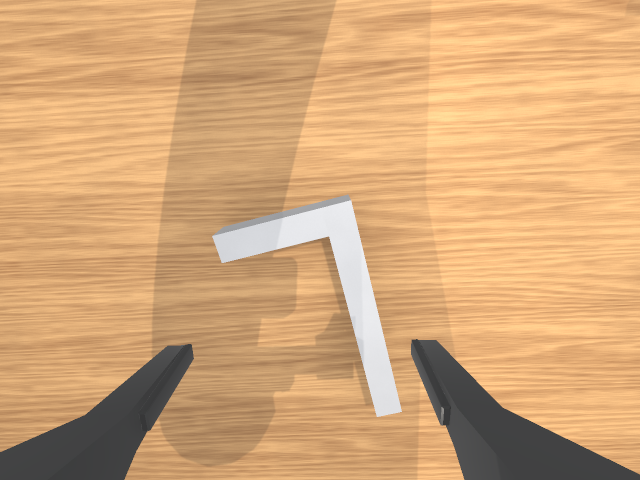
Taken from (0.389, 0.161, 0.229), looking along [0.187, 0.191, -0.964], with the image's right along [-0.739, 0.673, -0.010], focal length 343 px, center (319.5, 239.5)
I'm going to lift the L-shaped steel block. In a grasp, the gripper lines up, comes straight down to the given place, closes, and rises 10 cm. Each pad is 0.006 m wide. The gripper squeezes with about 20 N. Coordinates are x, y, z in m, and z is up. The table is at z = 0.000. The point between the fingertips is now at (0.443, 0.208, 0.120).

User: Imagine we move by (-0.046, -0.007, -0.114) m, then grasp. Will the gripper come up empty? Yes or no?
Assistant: Yes

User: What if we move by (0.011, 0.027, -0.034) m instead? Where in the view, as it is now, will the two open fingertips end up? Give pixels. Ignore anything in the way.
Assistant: (244, 359) and (409, 356)

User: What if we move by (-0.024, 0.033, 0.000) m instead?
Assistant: (302, 371) and (517, 367)

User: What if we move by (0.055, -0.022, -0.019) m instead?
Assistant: (86, 366) and (266, 363)

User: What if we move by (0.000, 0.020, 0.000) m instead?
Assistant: (233, 386) and (444, 382)

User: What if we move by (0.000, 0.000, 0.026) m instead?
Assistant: (160, 402) and (433, 397)

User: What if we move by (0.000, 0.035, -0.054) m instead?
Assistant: (278, 334) and (426, 331)

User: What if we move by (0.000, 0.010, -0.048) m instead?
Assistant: (242, 309) and (399, 305)
